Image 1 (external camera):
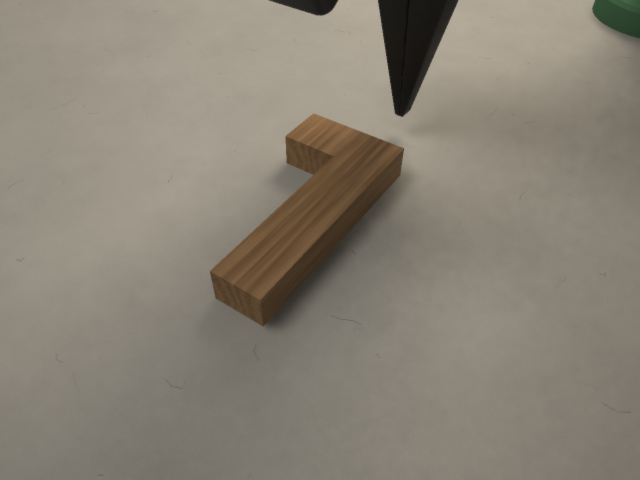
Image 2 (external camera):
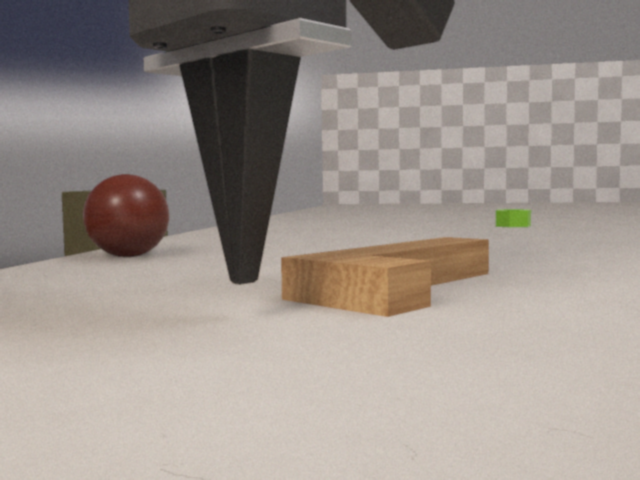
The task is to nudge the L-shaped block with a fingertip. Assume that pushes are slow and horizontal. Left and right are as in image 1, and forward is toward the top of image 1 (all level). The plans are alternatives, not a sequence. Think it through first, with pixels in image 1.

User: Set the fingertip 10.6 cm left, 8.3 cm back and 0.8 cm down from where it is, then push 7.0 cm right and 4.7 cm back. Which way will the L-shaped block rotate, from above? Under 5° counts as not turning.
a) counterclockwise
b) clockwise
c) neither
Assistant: Center of mass: (319, 200)
Path: (203, 219) to (348, 296)
Looking along the push, its line passes 4.1 cm right of the center of mass.
Pushing on the right turns it counterclockwise.
Answer: a

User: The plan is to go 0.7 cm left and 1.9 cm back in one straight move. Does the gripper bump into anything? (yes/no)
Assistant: Path of the gripper's tip: (402, 113) to (393, 132)
Height above the table: 1.3 cm to 1.3 cm
Nothing is in the way.
Answer: no

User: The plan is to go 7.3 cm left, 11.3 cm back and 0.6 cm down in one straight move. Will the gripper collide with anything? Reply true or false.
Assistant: Path of the gripper's tip: (402, 113) to (265, 263)
Height above the table: 1.3 cm to 0.7 cm
After 3.3 cm, a finger hits the L-shaped block at (371, 136).
Answer: true

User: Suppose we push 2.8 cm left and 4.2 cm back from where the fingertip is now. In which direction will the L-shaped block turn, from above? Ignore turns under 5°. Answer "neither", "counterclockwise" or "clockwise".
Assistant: Center of mass: (319, 200)
Path: (402, 113) to (358, 156)
The line of the push goes through the center of mass.
That leaves almost no lever to turn it.
Answer: neither

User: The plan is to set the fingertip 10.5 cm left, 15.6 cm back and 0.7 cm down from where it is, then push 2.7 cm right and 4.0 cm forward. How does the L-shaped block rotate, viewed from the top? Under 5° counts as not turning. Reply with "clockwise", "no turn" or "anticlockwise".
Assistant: Center of mass: (319, 200)
Path: (181, 344) to (256, 269)
The line of the push goes through the center of mass.
That leaves almost no lever to turn it.
Answer: no turn
